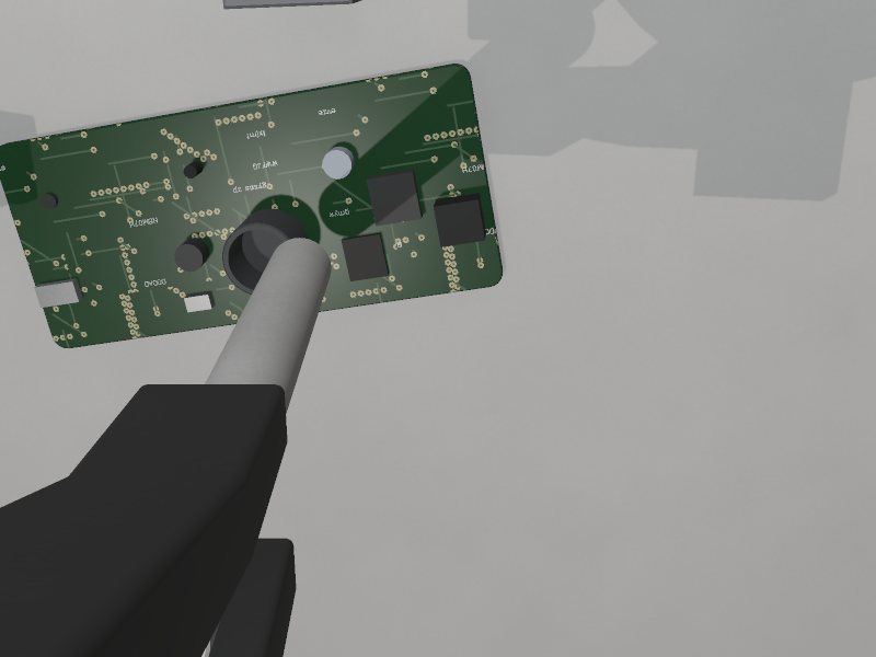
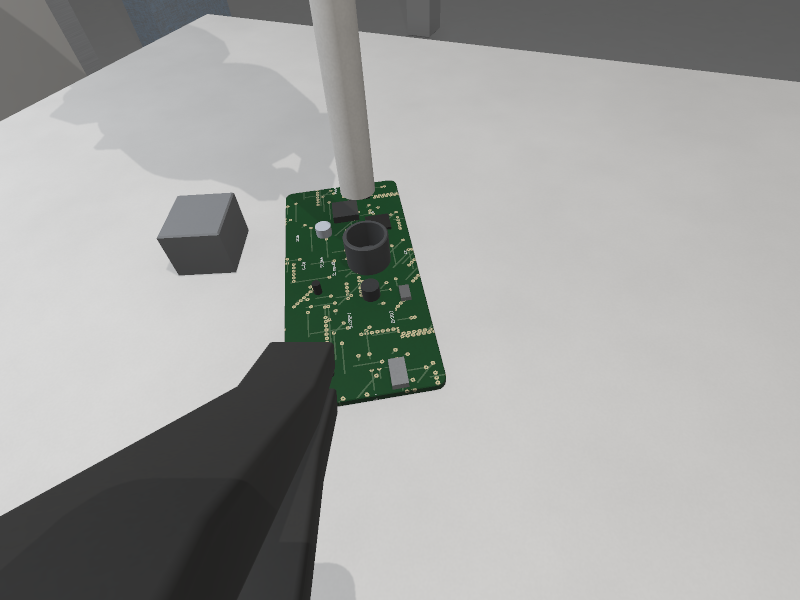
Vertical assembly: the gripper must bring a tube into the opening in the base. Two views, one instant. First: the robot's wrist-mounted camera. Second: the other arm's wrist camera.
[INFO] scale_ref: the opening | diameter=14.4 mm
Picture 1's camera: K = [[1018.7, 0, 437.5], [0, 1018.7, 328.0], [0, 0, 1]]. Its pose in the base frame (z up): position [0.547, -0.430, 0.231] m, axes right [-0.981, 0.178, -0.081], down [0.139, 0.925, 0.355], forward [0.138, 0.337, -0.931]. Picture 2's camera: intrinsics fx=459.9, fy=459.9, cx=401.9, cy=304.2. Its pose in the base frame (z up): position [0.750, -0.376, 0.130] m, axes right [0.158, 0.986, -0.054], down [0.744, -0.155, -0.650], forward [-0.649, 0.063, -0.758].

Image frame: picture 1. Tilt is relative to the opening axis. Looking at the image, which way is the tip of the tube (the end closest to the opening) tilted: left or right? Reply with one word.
left

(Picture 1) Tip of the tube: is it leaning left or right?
Left.

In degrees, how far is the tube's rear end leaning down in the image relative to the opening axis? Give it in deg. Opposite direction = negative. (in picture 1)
0.1

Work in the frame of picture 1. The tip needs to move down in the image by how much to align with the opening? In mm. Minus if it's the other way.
2.4

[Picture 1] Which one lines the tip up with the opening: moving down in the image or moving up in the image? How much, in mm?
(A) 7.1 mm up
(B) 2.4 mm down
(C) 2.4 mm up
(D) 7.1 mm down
B
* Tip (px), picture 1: x=300, y=267
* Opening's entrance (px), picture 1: x=259, y=260
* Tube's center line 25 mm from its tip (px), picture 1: x=284, y=307
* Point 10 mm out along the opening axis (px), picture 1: x=248, y=274
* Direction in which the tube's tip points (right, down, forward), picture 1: [0.00, -0.36, 0.93]
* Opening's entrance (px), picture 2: x=365, y=234
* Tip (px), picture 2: x=357, y=190
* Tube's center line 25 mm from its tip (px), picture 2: x=349, y=124
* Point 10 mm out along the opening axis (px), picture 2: x=362, y=213
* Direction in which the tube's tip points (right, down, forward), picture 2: [0.05, 0.71, 0.70]
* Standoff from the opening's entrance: 11.4 mm
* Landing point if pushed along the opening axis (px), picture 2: x=361, y=214
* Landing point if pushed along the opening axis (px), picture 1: x=311, y=251
